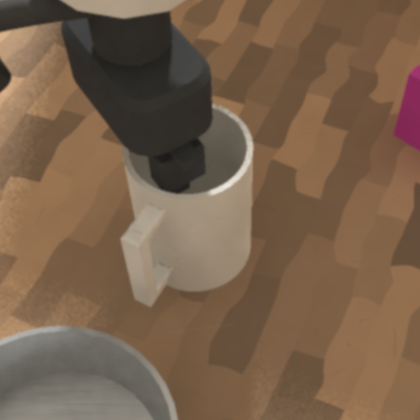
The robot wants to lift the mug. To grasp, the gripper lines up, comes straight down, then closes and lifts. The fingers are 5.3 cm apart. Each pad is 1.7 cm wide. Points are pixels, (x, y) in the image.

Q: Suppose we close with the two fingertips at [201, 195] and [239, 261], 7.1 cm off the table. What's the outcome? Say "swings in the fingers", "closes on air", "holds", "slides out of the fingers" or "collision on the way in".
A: holds
